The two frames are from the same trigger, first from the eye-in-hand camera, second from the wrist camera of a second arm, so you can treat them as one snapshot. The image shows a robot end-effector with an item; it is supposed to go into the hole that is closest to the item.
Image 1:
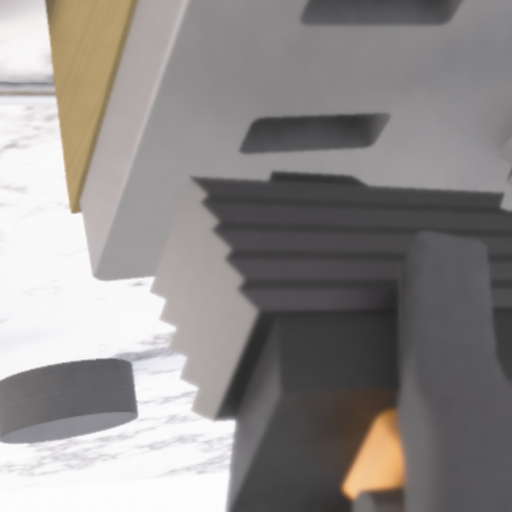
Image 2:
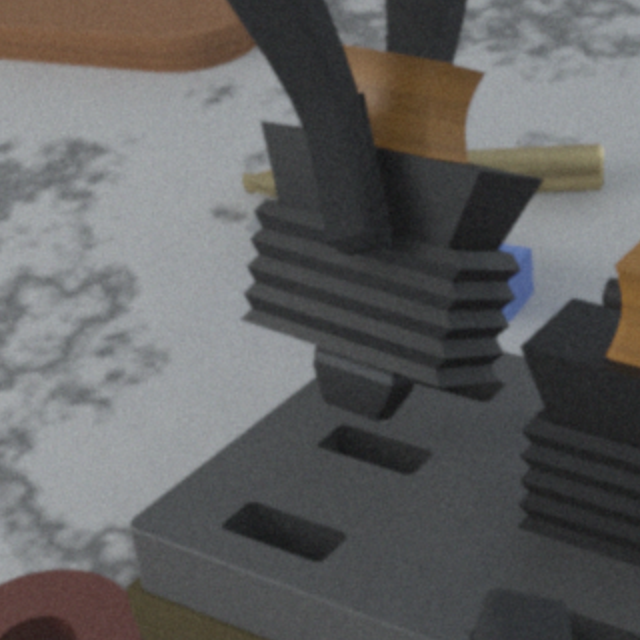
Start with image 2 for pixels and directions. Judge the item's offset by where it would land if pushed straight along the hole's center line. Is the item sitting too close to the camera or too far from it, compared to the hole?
Too far
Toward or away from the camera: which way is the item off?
Away from the camera
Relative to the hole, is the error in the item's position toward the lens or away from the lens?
Away from the lens
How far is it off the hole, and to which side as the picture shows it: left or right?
2.8 mm to the left
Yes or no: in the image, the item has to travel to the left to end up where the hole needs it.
No
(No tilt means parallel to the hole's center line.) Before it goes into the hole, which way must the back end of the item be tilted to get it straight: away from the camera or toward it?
The back end must be tilted 17.3° toward the camera.
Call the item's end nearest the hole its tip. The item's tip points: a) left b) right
a
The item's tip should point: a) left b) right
b
